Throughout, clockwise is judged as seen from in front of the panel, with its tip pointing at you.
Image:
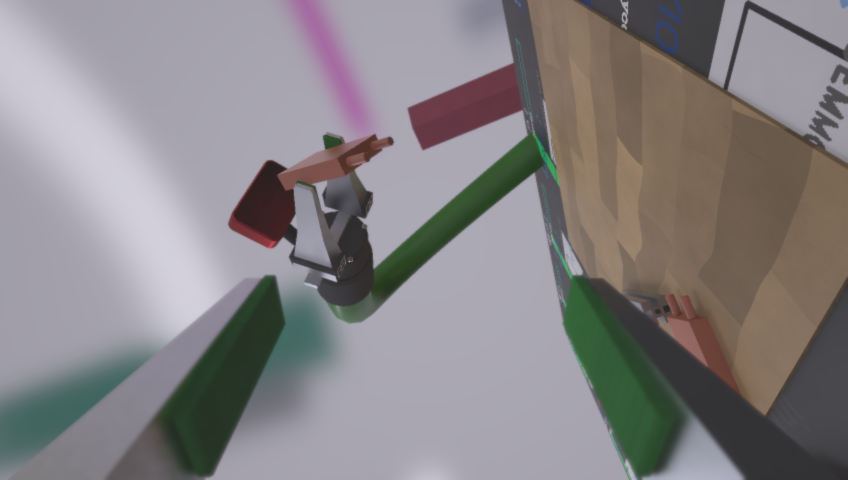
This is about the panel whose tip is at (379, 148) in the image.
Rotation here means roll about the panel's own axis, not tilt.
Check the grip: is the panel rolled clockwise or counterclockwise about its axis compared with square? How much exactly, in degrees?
Clockwise, 23°
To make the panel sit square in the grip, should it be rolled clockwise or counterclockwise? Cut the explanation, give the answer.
Counterclockwise
